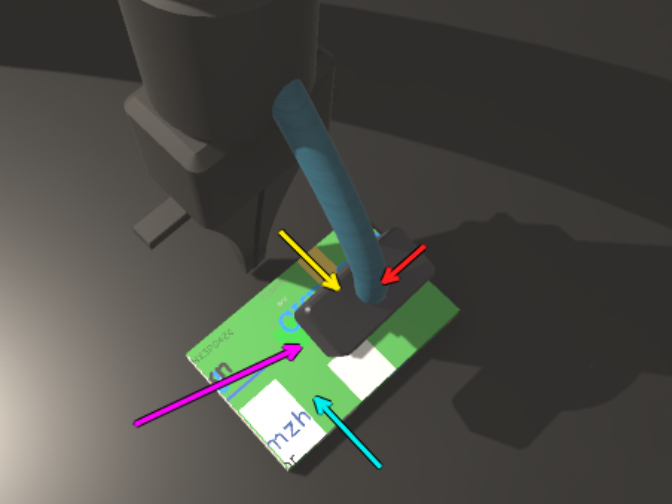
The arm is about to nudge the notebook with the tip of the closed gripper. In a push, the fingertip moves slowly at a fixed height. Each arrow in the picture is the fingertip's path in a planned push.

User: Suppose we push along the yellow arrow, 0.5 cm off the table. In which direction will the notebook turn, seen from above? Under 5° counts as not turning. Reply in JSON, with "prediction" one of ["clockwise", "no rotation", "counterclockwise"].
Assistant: {"prediction": "clockwise"}
